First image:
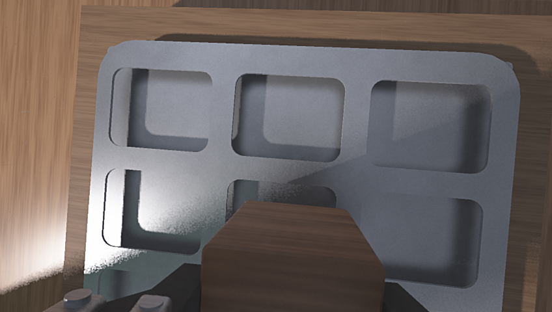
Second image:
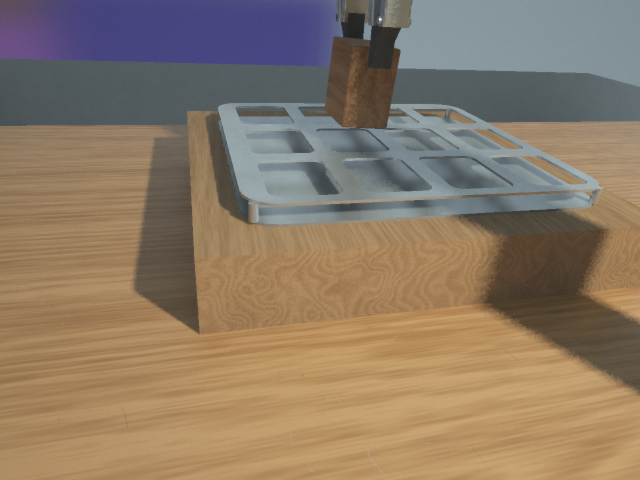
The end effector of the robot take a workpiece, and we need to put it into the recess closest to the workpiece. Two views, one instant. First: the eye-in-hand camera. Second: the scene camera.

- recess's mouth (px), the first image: (278, 224)
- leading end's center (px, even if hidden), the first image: (293, 241)
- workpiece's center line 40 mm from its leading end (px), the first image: (288, 293)
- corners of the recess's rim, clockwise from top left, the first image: (228, 178), (338, 187), (331, 273), (222, 259)
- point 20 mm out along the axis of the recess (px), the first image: (274, 237)
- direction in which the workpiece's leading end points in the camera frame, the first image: [0.10, -0.06, 0.99]
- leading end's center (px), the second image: (354, 119)
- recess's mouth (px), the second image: (351, 139)
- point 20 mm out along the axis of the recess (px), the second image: (354, 110)
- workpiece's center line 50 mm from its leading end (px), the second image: (365, 43)
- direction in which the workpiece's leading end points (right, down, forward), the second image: [-0.12, 0.88, 0.47]
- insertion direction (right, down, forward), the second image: [-0.07, 0.87, 0.49]
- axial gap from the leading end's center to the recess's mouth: 11.9 mm
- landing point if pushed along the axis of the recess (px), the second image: (352, 135)
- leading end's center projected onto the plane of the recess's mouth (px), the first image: (294, 233)
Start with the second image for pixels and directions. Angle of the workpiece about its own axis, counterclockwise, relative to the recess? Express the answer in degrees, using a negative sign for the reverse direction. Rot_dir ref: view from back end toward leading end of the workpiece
0.0
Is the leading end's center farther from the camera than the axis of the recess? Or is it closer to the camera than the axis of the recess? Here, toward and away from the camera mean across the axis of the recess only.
farther
